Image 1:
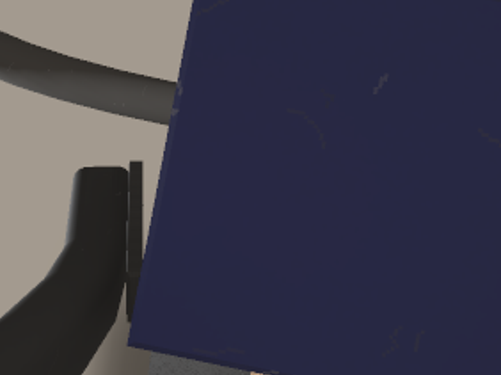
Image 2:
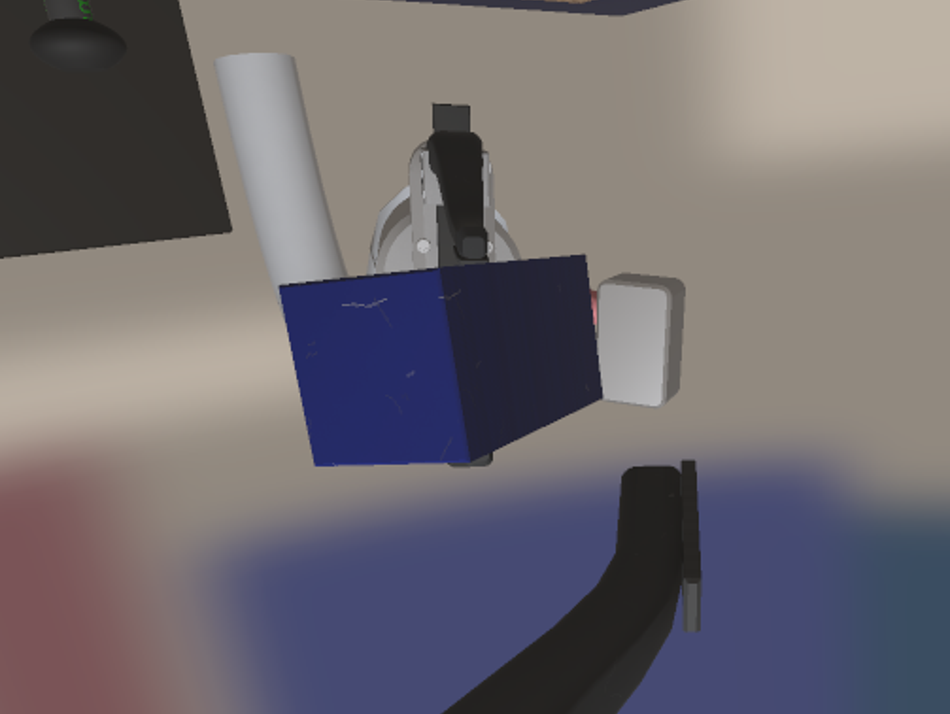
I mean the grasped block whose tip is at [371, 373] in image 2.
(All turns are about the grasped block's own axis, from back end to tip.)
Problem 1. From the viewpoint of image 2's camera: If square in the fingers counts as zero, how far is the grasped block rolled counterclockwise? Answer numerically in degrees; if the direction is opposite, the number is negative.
11
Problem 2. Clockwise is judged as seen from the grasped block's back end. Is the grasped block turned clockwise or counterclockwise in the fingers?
clockwise
